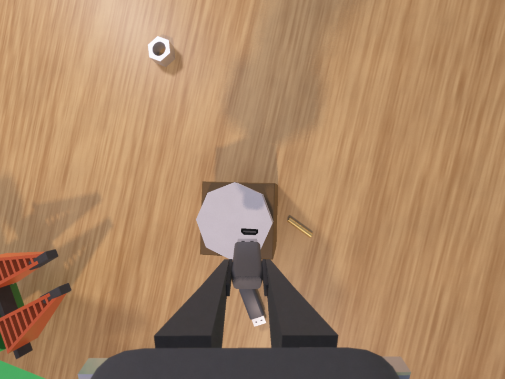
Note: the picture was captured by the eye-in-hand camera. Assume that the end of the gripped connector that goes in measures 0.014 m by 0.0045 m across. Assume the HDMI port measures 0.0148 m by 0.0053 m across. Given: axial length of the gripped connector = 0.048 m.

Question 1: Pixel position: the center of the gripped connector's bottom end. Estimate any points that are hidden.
[247, 241]
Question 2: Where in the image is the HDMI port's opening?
[249, 231]
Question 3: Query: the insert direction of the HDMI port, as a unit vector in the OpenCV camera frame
[0.15, 0.01, 0.99]
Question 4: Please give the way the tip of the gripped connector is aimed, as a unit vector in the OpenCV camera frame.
[-0.02, -0.25, 0.97]
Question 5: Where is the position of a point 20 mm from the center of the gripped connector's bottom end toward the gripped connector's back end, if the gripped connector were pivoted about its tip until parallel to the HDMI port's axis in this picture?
[242, 247]
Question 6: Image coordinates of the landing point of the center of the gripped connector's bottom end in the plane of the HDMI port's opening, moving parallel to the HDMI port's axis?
[253, 234]
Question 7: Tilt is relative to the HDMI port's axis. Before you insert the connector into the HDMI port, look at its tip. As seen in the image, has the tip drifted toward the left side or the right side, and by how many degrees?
The left side, 9 degrees
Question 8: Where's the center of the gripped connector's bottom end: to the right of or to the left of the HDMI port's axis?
Right
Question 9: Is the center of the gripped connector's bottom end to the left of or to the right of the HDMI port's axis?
Right
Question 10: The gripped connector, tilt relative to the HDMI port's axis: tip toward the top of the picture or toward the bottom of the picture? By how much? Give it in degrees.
15° up
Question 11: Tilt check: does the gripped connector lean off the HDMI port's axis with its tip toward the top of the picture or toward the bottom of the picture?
Up
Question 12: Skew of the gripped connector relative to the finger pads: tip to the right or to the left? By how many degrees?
0°
